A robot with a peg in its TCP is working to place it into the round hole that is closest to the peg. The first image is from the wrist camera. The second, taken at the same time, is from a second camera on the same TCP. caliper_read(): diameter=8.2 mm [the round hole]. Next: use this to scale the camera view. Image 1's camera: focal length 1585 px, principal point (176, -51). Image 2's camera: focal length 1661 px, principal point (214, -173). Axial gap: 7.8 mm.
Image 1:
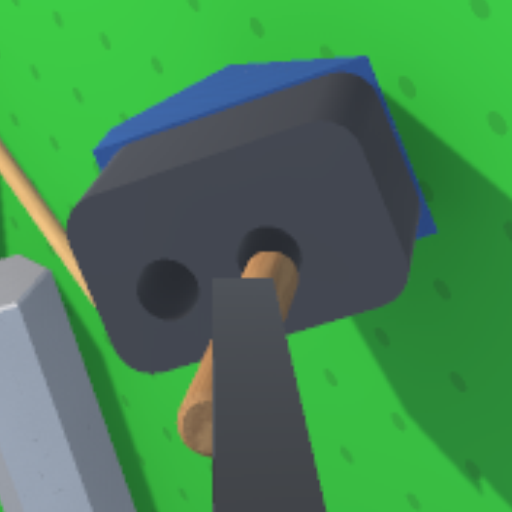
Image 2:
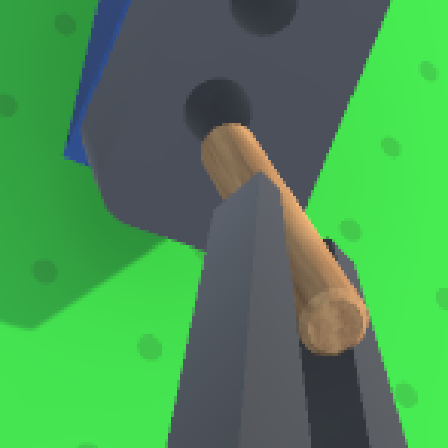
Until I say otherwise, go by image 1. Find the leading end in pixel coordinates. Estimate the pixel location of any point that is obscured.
(272, 275)
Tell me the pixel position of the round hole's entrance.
(269, 257)
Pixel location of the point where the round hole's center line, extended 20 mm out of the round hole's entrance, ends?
(240, 326)
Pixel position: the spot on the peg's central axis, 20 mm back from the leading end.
(246, 337)
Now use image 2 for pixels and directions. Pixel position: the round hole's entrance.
(218, 112)
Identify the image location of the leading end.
(227, 148)
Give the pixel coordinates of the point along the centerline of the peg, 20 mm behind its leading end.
(271, 220)
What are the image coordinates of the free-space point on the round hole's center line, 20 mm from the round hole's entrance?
(252, 165)
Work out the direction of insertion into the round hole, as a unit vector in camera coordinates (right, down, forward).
[-0.18, -0.12, 0.98]
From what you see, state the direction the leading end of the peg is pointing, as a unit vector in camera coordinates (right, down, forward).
[-0.22, -0.18, 0.96]
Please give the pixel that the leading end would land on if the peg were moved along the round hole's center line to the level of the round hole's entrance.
(215, 128)
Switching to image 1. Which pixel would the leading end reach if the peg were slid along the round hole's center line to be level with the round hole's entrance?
(281, 250)
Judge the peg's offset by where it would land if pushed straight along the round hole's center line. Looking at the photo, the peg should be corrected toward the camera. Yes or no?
No
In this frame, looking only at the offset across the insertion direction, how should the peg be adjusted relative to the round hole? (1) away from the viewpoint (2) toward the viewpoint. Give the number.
1
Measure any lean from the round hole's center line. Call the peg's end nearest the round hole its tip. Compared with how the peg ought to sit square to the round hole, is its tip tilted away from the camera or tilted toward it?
Away from the camera
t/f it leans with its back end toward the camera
true
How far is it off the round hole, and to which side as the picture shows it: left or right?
1 mm to the right
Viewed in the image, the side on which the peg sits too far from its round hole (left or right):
Right
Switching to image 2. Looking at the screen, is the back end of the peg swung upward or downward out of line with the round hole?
downward
